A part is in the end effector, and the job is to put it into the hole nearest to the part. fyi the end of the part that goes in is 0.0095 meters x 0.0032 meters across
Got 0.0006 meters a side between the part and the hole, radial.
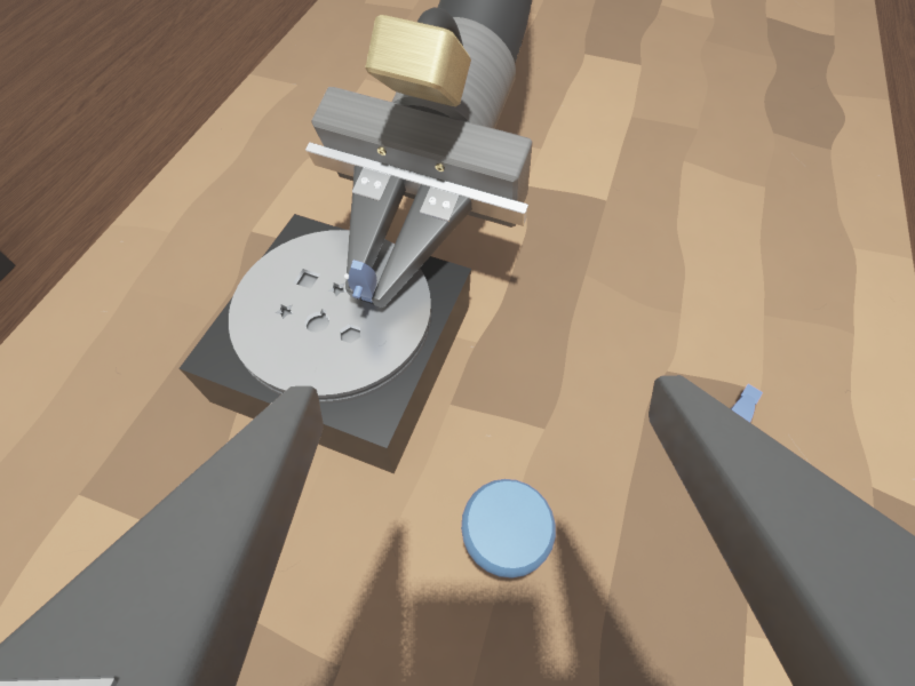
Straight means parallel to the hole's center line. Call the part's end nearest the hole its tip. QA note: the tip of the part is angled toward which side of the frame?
Right
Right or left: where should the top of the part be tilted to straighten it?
right
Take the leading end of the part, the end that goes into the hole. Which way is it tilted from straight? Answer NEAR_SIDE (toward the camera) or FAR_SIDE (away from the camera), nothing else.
FAR_SIDE
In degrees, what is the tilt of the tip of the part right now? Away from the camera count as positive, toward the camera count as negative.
+14.8°
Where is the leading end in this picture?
(369, 299)
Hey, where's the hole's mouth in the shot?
(369, 299)
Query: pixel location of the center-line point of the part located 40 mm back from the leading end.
(359, 270)
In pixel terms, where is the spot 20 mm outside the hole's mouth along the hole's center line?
(364, 277)
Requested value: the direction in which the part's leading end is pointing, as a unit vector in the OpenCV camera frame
[-0.04, 0.27, 0.96]
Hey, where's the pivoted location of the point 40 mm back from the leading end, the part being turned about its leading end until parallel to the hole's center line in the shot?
(359, 251)
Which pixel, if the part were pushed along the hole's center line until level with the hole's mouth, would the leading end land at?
(369, 299)
